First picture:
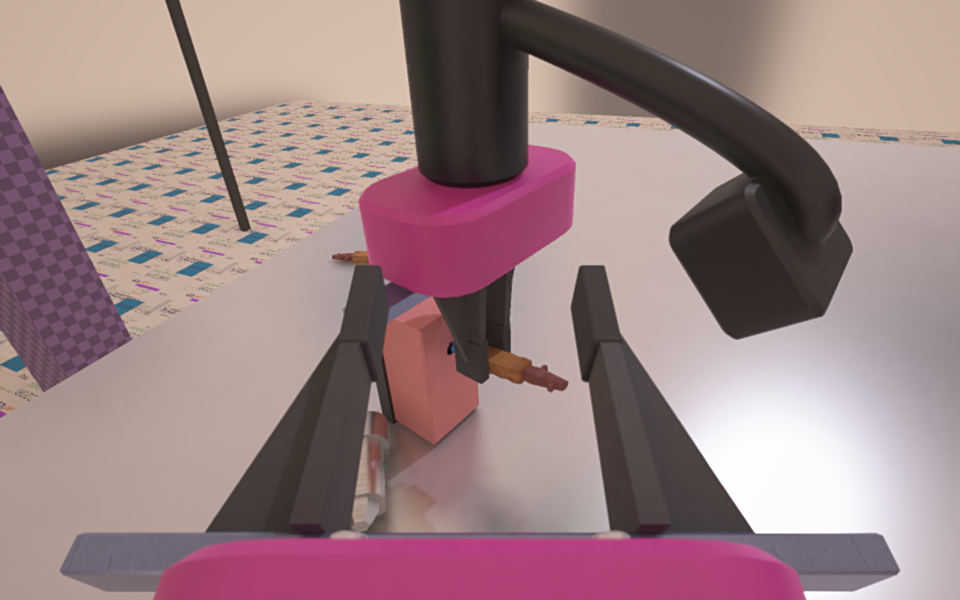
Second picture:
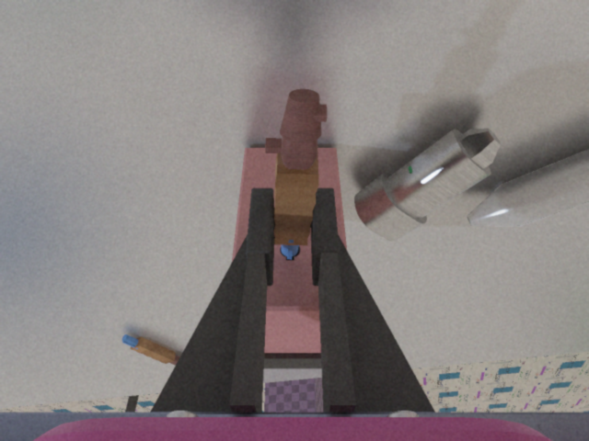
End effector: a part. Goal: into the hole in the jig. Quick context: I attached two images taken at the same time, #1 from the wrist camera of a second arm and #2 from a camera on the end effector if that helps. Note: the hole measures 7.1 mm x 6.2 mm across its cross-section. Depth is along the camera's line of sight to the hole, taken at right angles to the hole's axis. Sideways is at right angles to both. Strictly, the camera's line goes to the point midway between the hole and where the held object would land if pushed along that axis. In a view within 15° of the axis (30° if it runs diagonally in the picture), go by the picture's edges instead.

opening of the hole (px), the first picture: (451, 349)
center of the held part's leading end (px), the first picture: (455, 347)
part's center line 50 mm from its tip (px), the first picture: (535, 375)
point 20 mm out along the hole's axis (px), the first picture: (482, 364)
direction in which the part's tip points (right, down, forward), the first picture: [-0.72, -0.18, 0.68]
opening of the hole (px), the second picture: (290, 249)
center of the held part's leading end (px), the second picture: (289, 249)
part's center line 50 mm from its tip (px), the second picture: (299, 147)
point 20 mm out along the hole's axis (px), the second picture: (289, 208)
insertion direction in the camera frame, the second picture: [0.00, 0.66, 0.75]
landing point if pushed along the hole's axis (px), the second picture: (289, 254)
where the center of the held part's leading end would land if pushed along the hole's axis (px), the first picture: (451, 345)
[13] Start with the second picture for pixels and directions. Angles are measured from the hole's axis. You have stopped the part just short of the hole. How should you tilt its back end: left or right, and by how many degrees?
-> Left, 3°
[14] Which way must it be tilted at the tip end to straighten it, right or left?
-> right
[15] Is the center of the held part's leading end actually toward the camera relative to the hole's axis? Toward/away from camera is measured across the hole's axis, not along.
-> yes
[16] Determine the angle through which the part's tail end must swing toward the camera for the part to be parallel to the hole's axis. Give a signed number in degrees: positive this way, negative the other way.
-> -10
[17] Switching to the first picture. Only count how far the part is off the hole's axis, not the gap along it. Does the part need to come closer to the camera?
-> No.
